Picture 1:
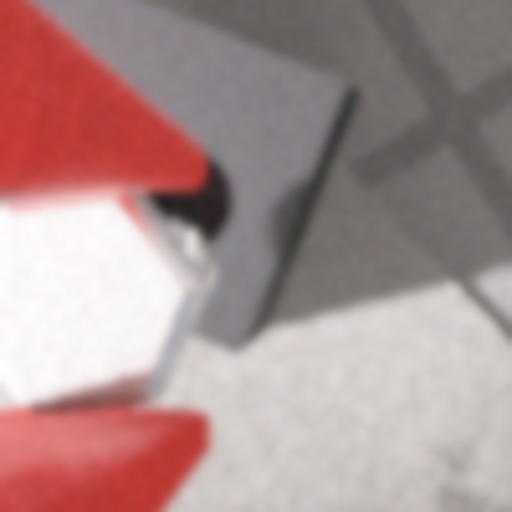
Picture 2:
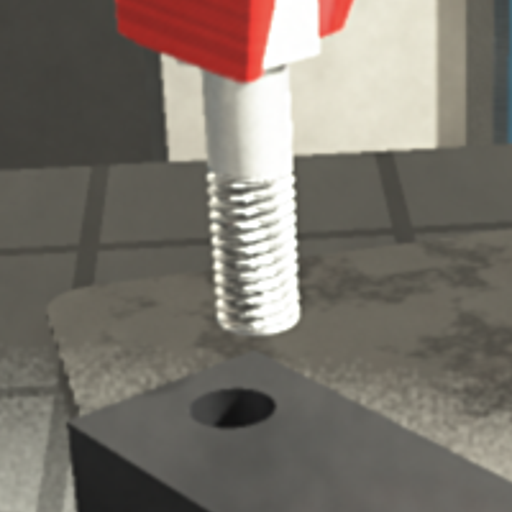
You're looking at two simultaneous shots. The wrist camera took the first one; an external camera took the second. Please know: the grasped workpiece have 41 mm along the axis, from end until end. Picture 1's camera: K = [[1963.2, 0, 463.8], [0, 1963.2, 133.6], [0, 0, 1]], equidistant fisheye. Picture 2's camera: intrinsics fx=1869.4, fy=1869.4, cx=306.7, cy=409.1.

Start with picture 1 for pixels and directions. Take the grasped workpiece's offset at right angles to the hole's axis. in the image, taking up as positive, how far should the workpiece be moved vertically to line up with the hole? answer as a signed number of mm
+6 mm

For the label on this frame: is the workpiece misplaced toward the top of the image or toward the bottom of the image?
Bottom

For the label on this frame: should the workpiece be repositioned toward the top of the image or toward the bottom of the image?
Top
